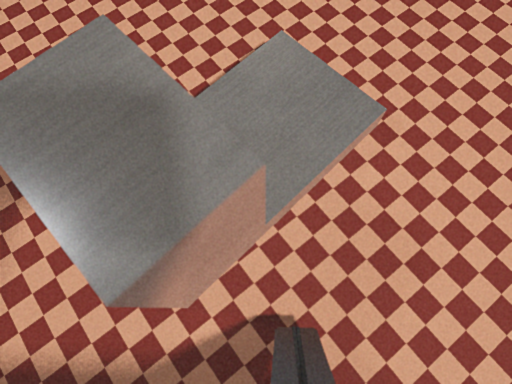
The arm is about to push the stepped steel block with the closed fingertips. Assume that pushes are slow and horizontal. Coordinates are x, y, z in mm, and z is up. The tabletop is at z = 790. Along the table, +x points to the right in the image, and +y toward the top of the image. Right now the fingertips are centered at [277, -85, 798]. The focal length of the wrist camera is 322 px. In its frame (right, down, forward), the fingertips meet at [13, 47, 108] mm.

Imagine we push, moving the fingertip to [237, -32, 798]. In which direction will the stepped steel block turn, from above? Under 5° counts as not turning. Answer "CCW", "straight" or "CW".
CW
